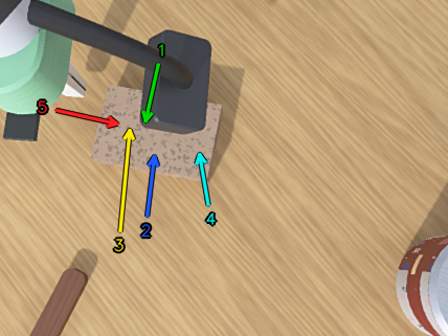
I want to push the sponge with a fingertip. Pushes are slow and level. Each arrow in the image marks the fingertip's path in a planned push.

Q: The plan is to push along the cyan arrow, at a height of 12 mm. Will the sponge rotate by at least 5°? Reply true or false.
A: true
